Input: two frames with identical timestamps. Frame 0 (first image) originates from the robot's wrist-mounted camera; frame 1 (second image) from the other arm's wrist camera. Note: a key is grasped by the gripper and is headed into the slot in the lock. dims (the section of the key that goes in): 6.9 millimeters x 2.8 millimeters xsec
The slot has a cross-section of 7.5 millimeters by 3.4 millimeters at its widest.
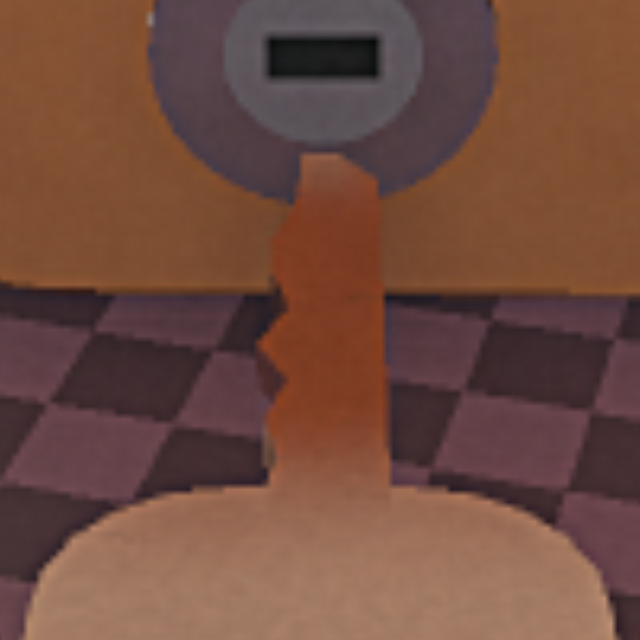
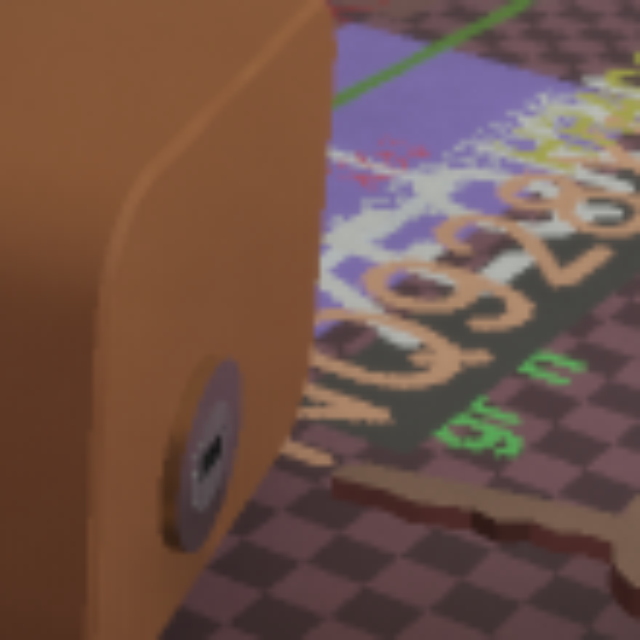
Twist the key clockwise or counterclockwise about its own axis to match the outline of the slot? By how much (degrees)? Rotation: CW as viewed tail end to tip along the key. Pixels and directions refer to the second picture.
0°
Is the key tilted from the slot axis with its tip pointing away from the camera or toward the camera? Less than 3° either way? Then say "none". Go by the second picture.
none
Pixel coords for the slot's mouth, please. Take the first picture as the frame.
(323, 57)
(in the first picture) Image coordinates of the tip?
(319, 173)
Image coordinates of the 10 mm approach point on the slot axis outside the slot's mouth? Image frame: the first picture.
(321, 135)
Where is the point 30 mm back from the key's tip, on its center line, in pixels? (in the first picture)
(319, 484)
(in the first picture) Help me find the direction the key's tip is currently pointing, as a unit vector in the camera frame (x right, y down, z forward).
[0.00, -0.50, 0.86]
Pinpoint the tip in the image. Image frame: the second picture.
(333, 482)
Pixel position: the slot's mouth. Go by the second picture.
(210, 456)
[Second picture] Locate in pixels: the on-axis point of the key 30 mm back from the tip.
(594, 536)
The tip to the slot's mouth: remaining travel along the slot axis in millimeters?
14.5 mm
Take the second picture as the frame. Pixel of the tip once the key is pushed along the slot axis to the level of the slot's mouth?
(210, 456)
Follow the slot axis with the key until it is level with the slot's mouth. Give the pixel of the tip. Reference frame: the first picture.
(322, 57)
